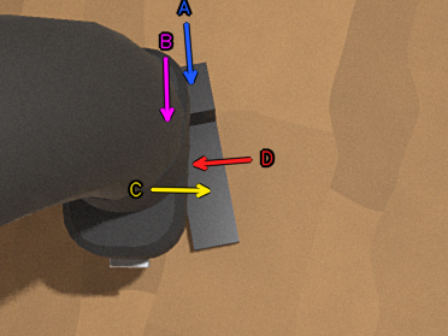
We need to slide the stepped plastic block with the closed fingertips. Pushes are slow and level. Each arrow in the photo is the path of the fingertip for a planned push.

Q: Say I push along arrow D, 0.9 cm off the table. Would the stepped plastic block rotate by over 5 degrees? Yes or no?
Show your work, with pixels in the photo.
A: The push goes from [249, 159] to [195, 164].
In the photo, it goes mostly left.
The center of mass is at [196, 137].
The push's line passes below the center of mass.
Pushing left, below the center of mass, turns it clockwise.
Answer: Yes
